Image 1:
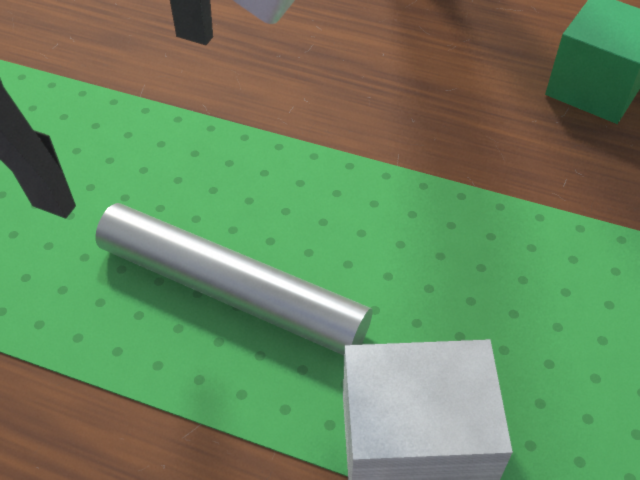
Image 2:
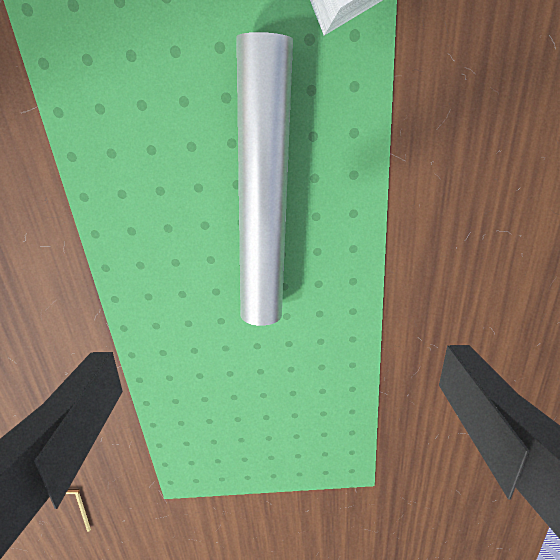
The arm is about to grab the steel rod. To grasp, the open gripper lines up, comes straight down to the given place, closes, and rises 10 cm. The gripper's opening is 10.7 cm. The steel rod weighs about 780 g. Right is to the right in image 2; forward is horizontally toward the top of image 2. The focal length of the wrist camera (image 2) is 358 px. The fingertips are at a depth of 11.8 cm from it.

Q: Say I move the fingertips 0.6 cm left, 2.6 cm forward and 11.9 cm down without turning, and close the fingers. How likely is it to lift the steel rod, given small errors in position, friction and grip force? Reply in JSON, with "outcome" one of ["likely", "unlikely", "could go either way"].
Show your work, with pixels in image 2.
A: Open fingertips: (178, 209) and (356, 206)
Their height above the table: 1.3 cm
Way in: clear.
The fingers overlap it by 1.5 cm from their tips.
Width at the pads: 2.8 cm
Once gripped, the pads press on it head-on.
Weight: about 780 g
Center of mass: (262, 197), 0.6 cm horizontally from the middle of where it's gripped
The pads can hold that.
Answer: {"outcome": "likely"}
